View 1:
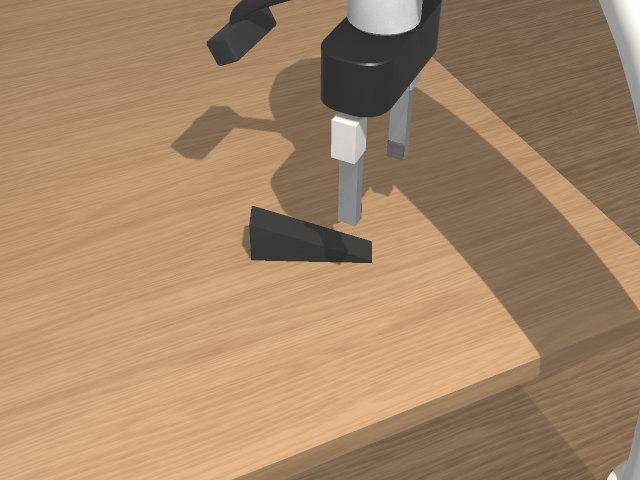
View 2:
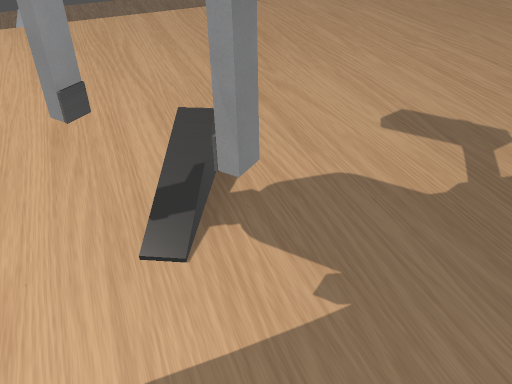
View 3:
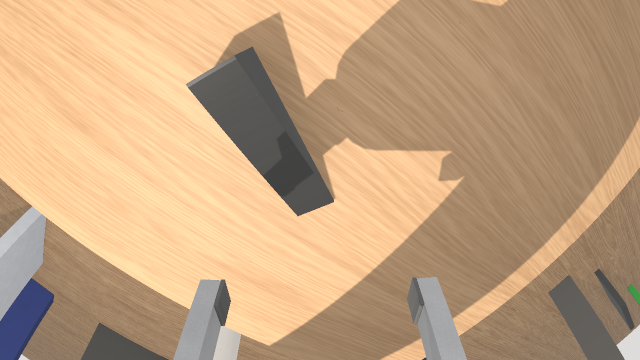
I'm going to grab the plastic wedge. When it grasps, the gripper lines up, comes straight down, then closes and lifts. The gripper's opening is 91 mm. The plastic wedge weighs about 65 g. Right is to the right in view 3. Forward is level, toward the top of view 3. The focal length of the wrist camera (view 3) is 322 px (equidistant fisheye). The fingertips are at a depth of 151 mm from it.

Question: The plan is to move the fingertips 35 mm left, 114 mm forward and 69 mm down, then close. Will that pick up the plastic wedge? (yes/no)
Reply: no

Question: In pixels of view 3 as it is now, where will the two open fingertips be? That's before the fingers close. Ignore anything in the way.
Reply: [174, 42] and [338, 31]

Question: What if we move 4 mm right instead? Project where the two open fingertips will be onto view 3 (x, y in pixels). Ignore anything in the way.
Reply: [235, 290] and [416, 287]

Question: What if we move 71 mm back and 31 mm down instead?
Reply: [255, 323] and [382, 322]

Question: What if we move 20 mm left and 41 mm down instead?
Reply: [210, 238] and [361, 239]

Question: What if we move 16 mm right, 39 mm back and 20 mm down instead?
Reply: [271, 308] and [415, 304]

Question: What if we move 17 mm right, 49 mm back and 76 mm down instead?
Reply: [281, 260] and [398, 258]

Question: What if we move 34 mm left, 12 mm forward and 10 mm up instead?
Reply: [154, 283] and [345, 290]

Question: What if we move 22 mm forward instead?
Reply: [219, 258] and [417, 256]

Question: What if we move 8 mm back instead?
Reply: [231, 300] and [406, 298]
